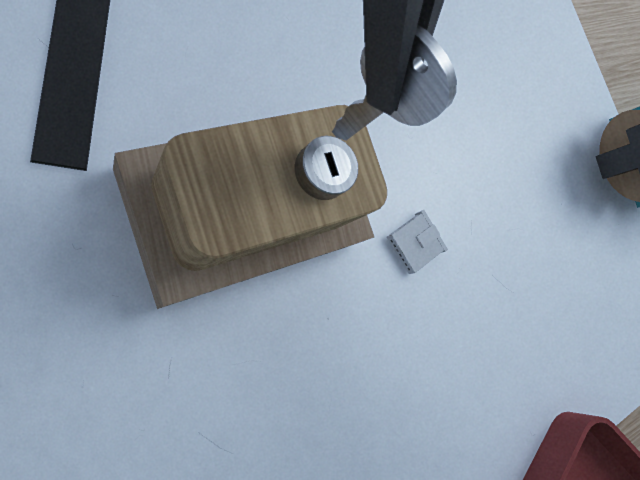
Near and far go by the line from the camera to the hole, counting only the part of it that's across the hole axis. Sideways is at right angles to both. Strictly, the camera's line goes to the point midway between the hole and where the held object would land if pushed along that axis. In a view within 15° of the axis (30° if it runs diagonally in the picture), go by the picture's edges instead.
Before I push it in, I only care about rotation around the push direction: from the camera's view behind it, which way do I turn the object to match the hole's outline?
Clockwise
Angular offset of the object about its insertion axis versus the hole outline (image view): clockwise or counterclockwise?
counterclockwise
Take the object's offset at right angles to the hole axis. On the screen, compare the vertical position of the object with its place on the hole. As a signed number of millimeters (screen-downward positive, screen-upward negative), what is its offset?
-6.9 mm
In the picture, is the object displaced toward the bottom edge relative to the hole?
No
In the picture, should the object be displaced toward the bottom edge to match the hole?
Yes
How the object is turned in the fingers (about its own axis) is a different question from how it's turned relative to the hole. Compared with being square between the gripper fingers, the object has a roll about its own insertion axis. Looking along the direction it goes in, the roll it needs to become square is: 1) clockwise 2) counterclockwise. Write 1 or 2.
2
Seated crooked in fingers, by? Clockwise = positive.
+6.4°
